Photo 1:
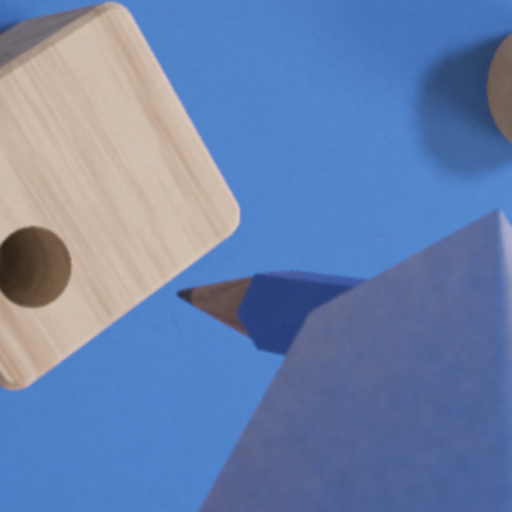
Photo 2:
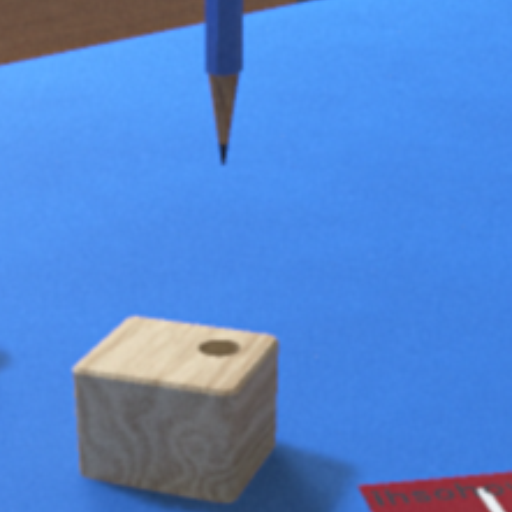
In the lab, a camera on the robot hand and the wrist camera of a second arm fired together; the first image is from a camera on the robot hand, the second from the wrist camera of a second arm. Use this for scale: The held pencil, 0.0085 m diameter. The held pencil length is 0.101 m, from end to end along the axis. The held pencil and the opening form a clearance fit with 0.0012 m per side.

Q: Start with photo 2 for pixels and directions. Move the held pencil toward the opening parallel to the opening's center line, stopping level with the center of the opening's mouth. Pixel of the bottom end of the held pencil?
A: (222, 348)
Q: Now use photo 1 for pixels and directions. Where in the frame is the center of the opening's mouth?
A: (33, 267)
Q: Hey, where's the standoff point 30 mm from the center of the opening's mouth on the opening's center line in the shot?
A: (128, 282)
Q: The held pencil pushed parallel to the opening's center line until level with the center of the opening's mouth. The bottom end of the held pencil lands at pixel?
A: (26, 269)
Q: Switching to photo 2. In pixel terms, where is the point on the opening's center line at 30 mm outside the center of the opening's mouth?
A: (220, 229)
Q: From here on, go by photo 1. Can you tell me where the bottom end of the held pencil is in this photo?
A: (179, 293)
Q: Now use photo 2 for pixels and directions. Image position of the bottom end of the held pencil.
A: (223, 165)
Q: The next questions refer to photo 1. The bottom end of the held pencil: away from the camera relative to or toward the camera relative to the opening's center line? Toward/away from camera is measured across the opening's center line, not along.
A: toward
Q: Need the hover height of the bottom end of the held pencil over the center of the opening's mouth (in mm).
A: 45.0 mm
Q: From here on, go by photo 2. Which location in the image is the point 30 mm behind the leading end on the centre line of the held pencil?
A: (224, 24)
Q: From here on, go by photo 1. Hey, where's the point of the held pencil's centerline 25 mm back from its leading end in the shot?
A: (300, 313)
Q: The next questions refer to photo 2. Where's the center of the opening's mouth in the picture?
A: (219, 347)
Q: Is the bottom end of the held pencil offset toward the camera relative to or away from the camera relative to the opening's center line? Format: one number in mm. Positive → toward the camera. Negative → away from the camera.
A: 0.5
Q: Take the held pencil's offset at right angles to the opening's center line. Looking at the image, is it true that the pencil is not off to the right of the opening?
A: No
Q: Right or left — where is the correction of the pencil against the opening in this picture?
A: Left
